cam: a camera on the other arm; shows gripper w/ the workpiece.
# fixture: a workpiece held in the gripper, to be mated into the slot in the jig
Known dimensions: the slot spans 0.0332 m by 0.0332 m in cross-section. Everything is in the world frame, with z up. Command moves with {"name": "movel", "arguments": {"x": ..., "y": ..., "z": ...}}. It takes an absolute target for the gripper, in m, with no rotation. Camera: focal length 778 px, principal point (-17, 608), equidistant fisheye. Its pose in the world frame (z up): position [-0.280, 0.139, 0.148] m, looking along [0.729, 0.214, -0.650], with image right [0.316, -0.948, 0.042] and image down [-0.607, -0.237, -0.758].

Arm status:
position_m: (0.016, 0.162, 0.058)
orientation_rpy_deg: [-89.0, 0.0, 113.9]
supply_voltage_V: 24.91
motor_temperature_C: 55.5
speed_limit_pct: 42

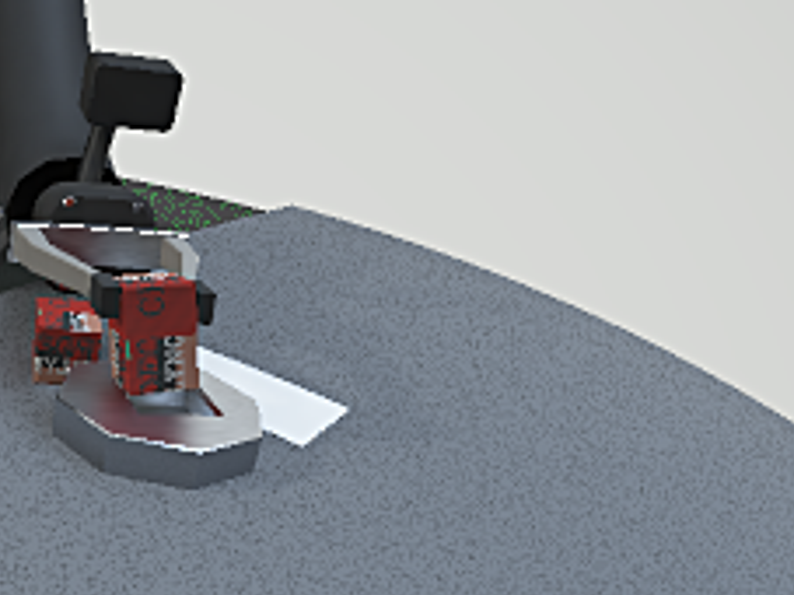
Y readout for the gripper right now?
0.162 m

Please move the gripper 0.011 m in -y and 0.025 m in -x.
{"name": "movel", "arguments": {"x": -0.009, "y": 0.151, "z": 0.058}}
